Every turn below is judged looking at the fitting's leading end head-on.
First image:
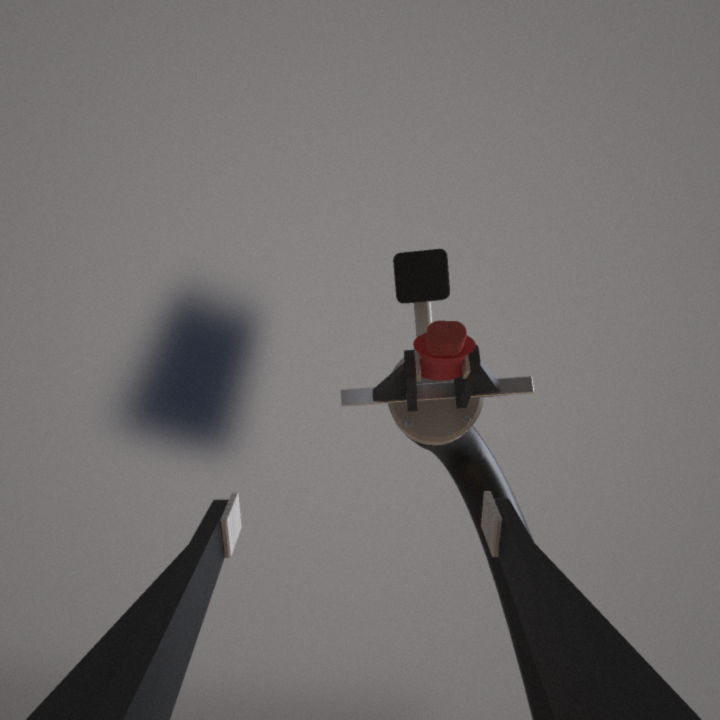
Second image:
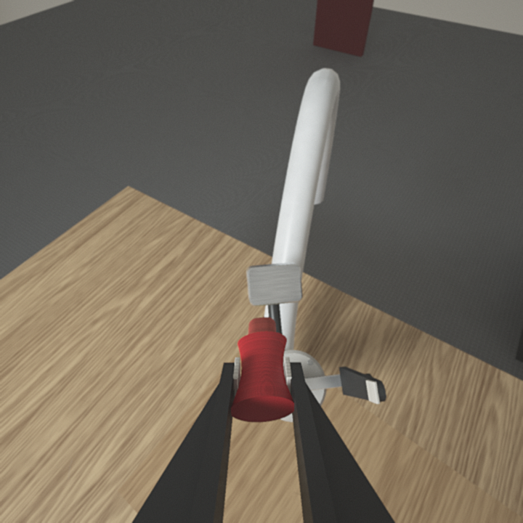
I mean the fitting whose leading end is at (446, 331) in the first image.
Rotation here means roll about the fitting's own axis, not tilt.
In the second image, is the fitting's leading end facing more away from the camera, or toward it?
away

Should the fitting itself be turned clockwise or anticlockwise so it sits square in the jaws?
anticlockwise

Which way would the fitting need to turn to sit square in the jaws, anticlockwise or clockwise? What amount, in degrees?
6° anticlockwise
